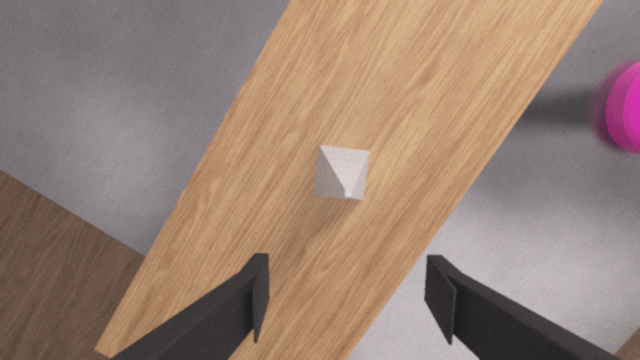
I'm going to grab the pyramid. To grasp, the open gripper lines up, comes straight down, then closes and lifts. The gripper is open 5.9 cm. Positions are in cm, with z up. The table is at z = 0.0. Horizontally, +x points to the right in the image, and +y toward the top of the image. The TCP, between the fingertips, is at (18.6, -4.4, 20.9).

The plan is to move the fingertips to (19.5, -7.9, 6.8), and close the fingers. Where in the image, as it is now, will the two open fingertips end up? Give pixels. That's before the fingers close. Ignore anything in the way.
(307, 236) and (382, 237)

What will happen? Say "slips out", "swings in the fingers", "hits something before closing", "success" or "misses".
misses

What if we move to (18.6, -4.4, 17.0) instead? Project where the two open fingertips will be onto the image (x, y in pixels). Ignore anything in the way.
(281, 240) and (402, 241)

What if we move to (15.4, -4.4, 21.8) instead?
(174, 288) and (342, 289)

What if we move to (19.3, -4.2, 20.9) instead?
(286, 271) and (442, 272)

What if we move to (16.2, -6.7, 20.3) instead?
(214, 321) and (359, 322)

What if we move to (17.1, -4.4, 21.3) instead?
(227, 281) and (388, 282)

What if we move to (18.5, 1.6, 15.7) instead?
(278, 113) and (398, 114)

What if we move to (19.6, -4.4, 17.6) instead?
(301, 245) and (427, 246)

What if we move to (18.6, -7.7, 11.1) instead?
(292, 256) and (380, 256)
